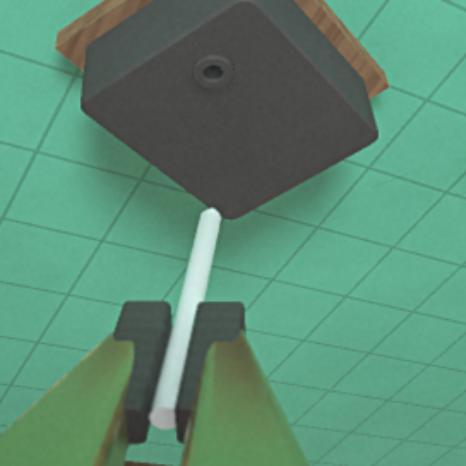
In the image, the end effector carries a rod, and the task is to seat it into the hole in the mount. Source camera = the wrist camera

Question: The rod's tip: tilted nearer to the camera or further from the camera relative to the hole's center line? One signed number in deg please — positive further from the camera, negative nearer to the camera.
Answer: 19

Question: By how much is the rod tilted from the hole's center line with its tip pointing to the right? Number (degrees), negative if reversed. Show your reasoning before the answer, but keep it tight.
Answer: Tip at [212, 211]
50 mm back along its center line: [170, 394]
If it were straight, that would be at [226, 457]
The difference has a component of 50.0 px to the left
At about 6.69 px/mm, that's 50.0 / 6.69 = 7.5 mm
Its rear end leans asin(7.5 / 50) = 9° that way, so its tip points to the right
=> 9
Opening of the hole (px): [213, 73]
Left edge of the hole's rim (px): [203, 74]
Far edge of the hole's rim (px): [213, 81]
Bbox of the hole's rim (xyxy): [203, 66, 222, 81]
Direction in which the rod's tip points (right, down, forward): [0.00, -0.40, 0.92]
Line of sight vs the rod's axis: 33°
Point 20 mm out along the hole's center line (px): [217, 131]
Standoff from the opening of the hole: 43.0 mm
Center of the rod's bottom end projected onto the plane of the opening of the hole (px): [203, 74]
